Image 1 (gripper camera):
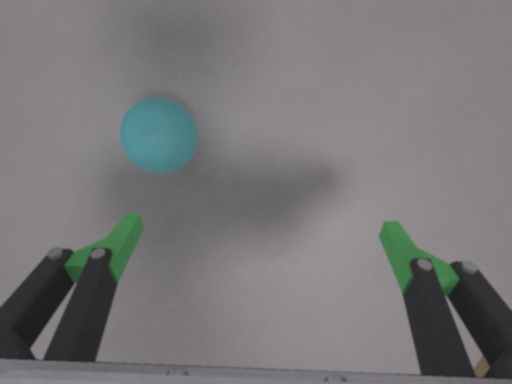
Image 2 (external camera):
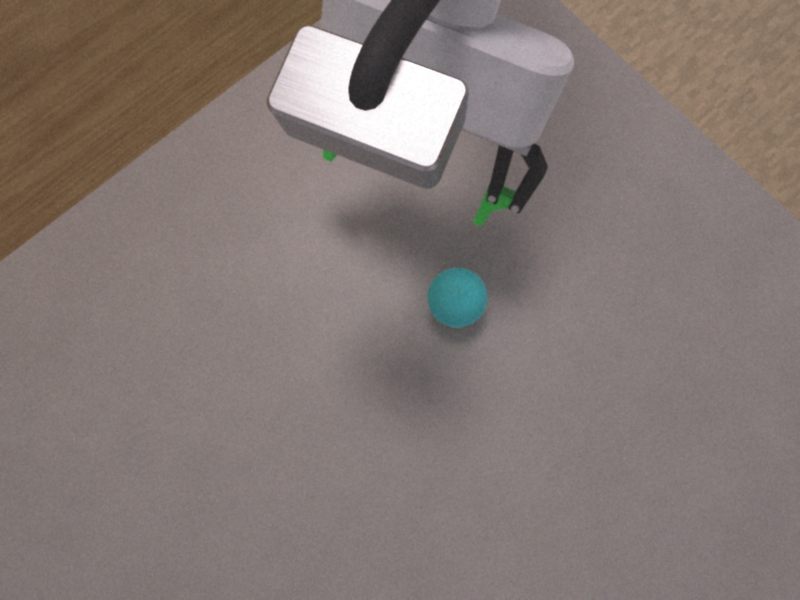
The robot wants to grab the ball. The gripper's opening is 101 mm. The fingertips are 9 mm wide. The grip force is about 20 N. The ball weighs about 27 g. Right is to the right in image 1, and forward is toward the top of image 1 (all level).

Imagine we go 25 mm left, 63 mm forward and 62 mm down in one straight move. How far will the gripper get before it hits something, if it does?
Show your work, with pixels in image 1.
Path of the gripper's tip: [260, 225] to [220, 99]
Height above the table: 80 mm to 18 mm
After 52 mm, a finger hits the ball at [141, 148].
Answer: About 52 mm
